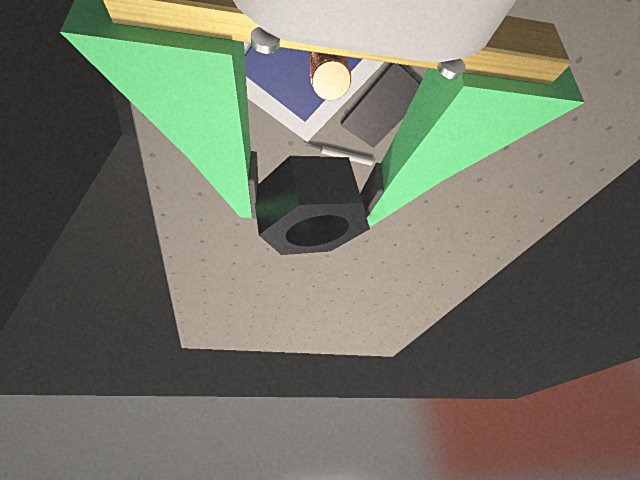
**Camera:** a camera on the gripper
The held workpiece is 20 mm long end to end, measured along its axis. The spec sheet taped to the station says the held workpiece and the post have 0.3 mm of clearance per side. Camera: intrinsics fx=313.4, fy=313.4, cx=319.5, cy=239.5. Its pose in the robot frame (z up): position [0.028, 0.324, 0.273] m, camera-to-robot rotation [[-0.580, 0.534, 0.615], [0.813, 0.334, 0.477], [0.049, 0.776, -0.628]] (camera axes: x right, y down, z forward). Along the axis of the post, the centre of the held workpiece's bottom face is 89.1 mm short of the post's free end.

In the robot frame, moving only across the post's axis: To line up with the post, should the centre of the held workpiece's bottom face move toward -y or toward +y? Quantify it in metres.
+y, 0.0119 m

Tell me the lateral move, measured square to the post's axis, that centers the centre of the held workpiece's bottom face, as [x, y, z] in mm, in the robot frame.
[-10.9, 11.9, 0.0]

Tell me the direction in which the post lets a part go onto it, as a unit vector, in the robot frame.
[0.00, 0.00, -1.00]

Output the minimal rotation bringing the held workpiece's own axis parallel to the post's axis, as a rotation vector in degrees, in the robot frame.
[15, -6, 0]

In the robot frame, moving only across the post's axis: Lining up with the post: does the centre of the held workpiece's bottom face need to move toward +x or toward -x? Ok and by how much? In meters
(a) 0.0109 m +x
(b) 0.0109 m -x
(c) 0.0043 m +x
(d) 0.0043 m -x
b

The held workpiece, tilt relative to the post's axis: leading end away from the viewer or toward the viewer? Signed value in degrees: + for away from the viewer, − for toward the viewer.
-14

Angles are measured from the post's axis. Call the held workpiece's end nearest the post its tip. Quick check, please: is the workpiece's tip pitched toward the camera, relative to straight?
Yes

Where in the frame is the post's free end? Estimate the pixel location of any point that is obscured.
[331, 81]

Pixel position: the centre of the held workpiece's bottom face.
[308, 188]

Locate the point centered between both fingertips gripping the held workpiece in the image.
[308, 209]

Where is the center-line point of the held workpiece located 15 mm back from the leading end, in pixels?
[315, 219]

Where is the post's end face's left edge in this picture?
[313, 83]

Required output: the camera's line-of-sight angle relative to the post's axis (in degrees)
25 degrees

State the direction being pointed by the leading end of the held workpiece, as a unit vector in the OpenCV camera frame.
[-0.19, -0.89, 0.42]

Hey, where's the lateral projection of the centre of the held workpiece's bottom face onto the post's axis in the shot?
[347, 183]

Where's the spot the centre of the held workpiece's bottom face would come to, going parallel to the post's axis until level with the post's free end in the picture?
[304, 85]

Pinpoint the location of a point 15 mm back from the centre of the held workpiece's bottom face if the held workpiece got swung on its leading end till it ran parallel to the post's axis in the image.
[309, 214]
